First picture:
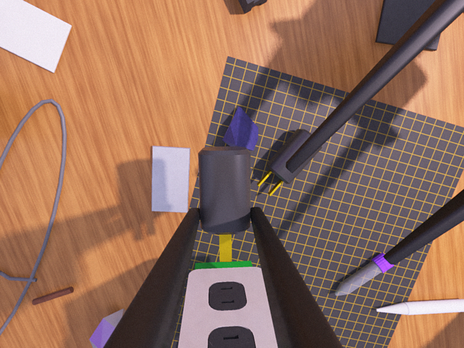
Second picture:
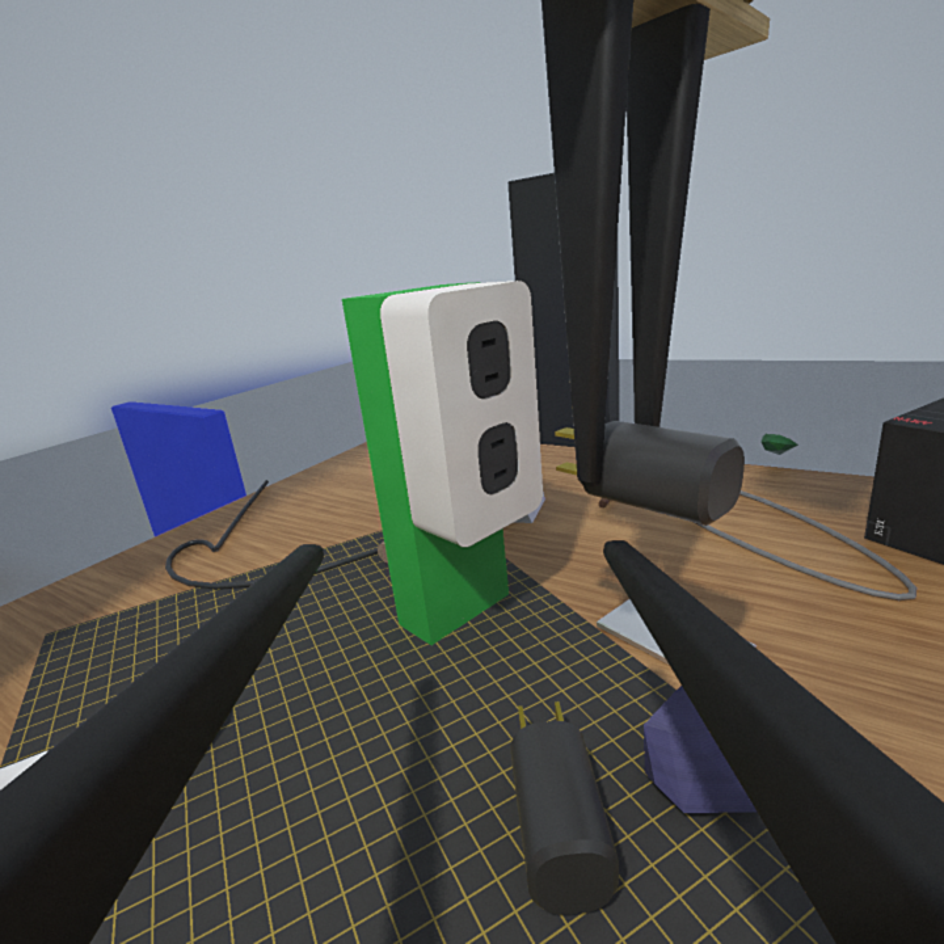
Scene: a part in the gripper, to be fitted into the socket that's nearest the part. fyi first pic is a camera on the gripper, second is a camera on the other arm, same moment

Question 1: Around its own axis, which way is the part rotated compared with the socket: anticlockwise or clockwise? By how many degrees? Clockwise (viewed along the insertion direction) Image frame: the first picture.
3° clockwise

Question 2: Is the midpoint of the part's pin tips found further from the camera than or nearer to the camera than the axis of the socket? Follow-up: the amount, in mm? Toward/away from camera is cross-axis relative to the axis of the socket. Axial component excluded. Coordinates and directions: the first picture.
9.1 mm nearer

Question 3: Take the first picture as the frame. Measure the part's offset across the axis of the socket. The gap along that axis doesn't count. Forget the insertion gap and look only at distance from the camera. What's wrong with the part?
Too close to the camera.

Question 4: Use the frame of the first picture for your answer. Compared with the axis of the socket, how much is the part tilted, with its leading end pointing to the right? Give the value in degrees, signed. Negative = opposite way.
0
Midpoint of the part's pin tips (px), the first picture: (225, 255)
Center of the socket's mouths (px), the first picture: (227, 294)
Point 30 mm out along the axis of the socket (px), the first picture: (226, 248)
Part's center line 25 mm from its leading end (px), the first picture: (225, 211)
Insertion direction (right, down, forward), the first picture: [0.01, 0.98, 0.20]
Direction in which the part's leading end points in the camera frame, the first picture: [0.01, 0.98, 0.20]
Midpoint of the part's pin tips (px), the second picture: (560, 448)
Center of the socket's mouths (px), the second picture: (499, 458)
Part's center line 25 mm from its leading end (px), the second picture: (622, 461)
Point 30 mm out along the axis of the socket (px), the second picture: (559, 473)
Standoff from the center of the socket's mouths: 30.2 mm
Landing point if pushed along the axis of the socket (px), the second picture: (498, 436)
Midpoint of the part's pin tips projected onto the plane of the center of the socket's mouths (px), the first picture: (226, 304)
